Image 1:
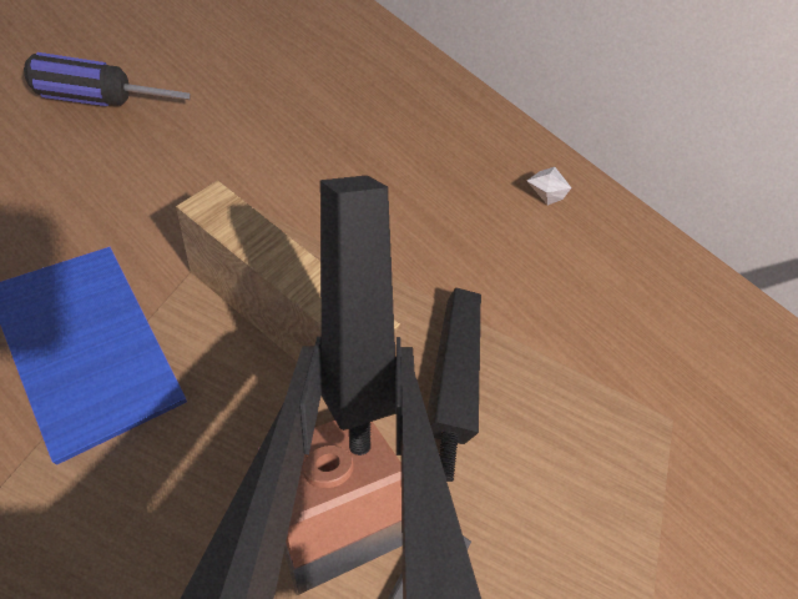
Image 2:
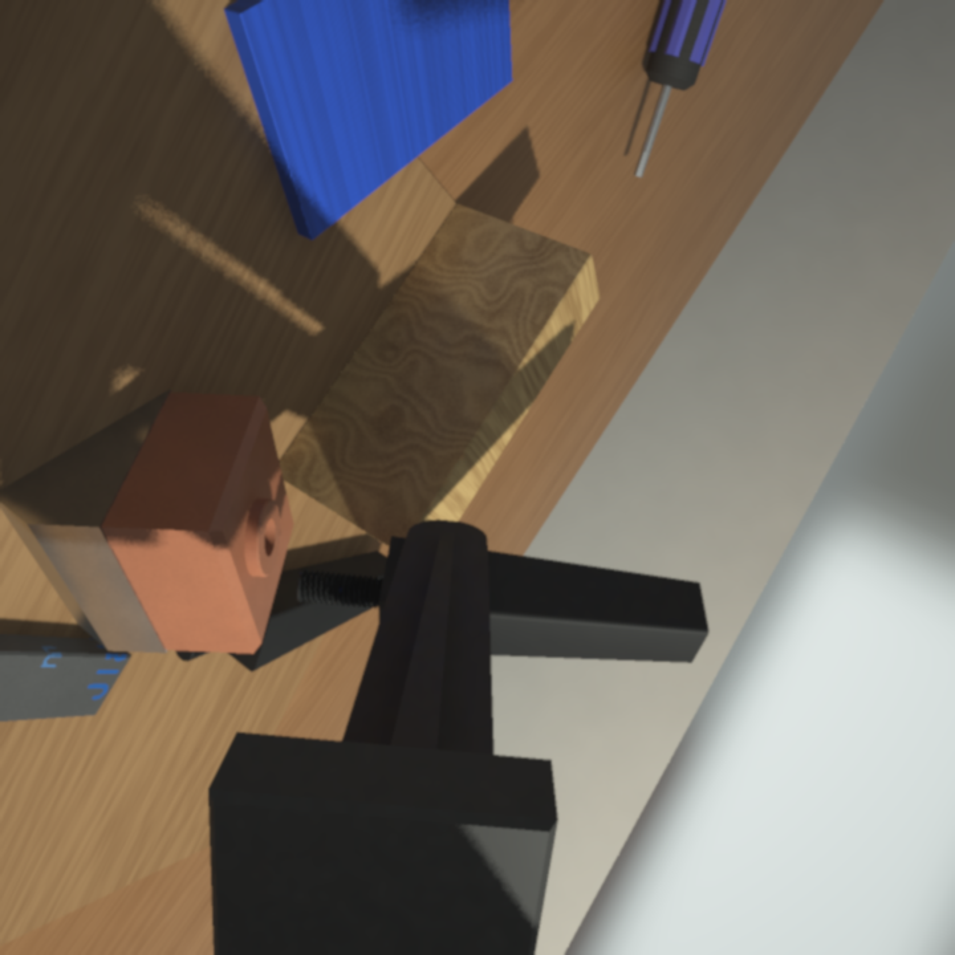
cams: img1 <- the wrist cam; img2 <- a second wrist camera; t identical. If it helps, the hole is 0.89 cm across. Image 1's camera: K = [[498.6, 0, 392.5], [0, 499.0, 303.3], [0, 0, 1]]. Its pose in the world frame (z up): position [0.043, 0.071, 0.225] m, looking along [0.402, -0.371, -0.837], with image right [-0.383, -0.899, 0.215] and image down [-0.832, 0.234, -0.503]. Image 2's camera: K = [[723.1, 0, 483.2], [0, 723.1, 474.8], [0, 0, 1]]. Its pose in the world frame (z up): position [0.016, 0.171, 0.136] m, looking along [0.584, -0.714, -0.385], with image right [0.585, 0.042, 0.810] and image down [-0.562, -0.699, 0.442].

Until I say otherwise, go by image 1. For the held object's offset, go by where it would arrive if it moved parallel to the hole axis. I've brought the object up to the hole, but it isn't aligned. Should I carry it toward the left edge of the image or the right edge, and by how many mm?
The left edge, 12.1 mm
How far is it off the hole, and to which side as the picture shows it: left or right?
12.1 mm to the right
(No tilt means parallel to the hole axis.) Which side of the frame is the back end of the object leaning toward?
Right
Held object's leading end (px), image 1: [360, 447]
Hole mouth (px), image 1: [328, 462]
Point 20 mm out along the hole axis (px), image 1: [322, 420]
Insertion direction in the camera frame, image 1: [0.04, 0.88, 0.47]
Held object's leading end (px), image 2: [300, 585]
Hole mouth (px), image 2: [270, 537]
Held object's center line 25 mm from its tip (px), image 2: [404, 595]
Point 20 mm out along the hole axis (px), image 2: [355, 541]
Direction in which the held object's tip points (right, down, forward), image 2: [-0.99, -0.10, -0.02]
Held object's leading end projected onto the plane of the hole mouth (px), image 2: [272, 584]
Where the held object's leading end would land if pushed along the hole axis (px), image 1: [361, 461]
